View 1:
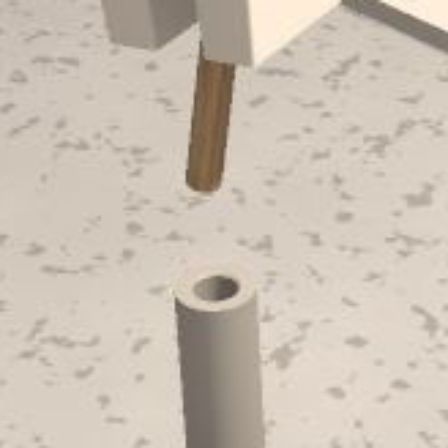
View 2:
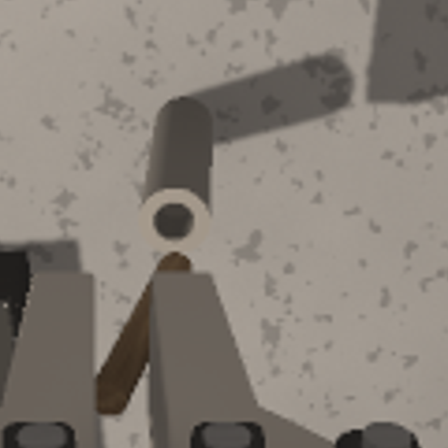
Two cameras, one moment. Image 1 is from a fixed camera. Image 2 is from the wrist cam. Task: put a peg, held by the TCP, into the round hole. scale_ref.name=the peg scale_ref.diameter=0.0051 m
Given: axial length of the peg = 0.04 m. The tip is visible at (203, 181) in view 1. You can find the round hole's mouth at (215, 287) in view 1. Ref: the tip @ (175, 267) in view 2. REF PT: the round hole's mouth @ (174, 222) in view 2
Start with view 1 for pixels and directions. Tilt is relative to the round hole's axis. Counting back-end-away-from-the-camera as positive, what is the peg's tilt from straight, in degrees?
-6 degrees
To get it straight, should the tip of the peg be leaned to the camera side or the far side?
Lean it 6° to the camera side.
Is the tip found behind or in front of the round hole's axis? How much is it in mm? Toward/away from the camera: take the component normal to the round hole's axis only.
behind, 0.5 mm
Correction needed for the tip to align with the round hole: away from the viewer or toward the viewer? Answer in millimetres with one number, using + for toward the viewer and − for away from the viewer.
0.5
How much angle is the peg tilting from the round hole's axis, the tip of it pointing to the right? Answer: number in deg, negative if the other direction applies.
-8
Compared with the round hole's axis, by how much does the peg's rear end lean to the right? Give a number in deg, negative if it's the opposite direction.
8
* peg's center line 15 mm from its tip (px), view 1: (213, 92)
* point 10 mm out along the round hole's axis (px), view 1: (211, 228)
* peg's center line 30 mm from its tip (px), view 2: (126, 361)
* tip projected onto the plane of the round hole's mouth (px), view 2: (179, 222)
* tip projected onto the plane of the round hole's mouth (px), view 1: (210, 285)
